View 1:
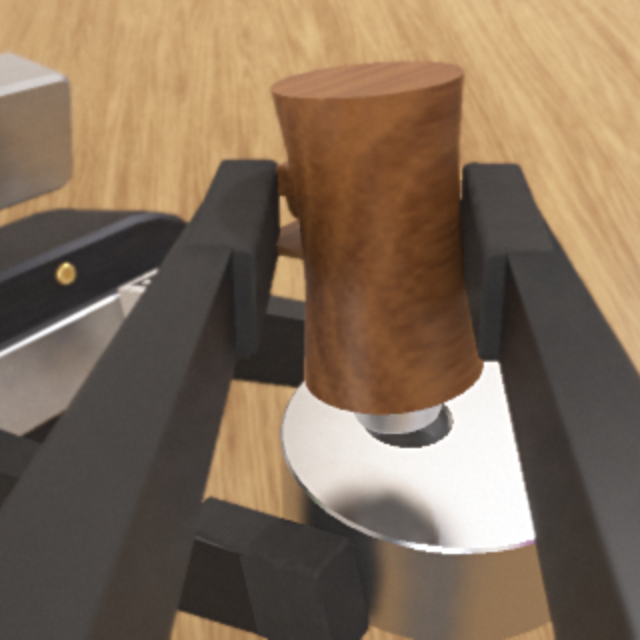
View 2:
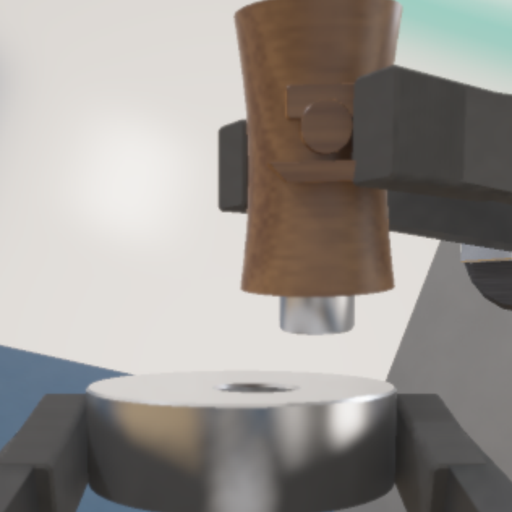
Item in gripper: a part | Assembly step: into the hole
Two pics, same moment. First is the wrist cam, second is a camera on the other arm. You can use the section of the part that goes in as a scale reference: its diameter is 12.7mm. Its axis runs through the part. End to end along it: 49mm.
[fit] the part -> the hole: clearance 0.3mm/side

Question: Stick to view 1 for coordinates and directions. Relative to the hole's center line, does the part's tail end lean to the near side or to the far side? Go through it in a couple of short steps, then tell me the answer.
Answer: Tip at (397, 410)
30 mm back along its center line: (379, 212)
If it were straight, that would be at (403, 220)
The difference has a component of 9.0 px to the far side
At about 3.09 px/mm, that's 9.0 / 3.09 = 2.9 mm
Its tail end leans asin(2.9 / 30) = 6° that way, so its tip points to the near side
Final answer: Far side

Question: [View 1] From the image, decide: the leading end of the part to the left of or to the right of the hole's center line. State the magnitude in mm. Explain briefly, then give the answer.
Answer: Tip at (397, 410), hole at (407, 418)
Gap along the axis ≈ 9.5 mm
Pushed straight in, it lands at (396, 465)
Its miss has a component of 9.9 px left
Scale that way ≈ 6.54 px/mm
Offset = 9.9 / 6.54 = 1.5 mm
Final answer: Left, 1.5 mm

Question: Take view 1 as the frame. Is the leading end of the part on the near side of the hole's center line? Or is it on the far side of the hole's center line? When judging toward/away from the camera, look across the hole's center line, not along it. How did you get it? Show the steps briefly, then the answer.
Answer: View 1: tip at (397, 410), hole at (407, 418)
View 2: tip at (316, 328), hole at (256, 387)
Let g be the gap along the axis, d the offset away from view 1's camera, and s the offset to the right in view 1
s ≈ -1.5 mm
In view 1 it looks 1.0 mm out along the axis: 0.8 g + 0.6 d = 1.0
In view 2 it looks 10.2 mm across the axis (right is positive): -0.83 d - 0.55 s = 10.2
Solving: g = 9.7 mm, d = -11.3 mm
Final answer: Near side
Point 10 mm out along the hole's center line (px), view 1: (409, 364)
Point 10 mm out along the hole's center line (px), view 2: (256, 326)
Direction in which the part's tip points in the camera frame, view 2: [0.02, 0.97, 0.25]
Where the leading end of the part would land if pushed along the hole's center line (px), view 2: (316, 384)

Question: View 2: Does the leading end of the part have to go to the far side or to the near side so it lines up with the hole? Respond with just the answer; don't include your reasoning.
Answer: Near side

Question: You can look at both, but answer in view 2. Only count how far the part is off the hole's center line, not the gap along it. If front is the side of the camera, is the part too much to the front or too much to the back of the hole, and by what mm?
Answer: Too much to the back, 5.4 mm.
